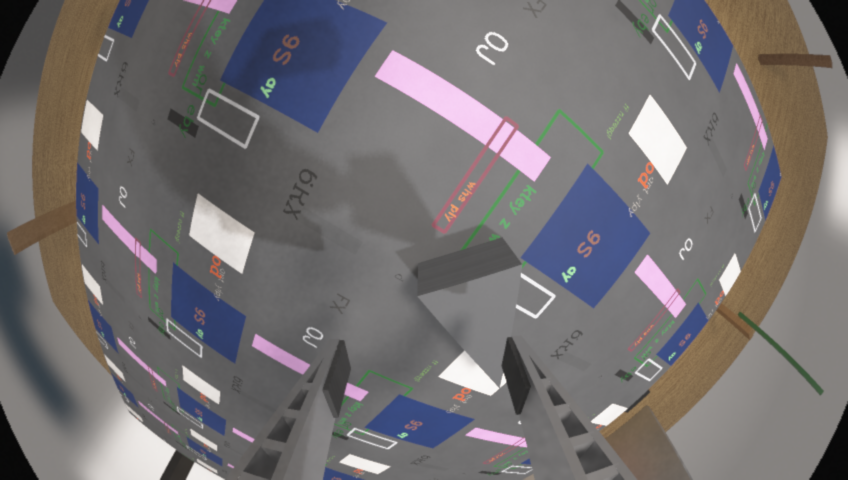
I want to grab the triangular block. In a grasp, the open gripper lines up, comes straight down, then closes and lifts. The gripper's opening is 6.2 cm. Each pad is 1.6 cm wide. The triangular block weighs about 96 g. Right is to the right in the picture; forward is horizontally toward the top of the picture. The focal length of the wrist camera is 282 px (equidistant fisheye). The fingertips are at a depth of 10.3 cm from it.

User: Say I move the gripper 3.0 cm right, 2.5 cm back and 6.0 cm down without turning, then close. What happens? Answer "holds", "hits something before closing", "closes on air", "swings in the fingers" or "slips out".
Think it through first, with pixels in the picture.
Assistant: Open fingertips: (422, 317) and (519, 312)
Their height above the table: 2.4 cm
Way in: clear.
The fingers overlap it by 1.6 cm from their tips.
Width at the pads: 4.1 cm
Once gripped, the pads press on it about 15° from head-on.
Weight: about 96 g
Center of mass: (477, 306), 0.5 cm horizontally from the middle of where it's gripped
The pads can hold that.
Answer: holds
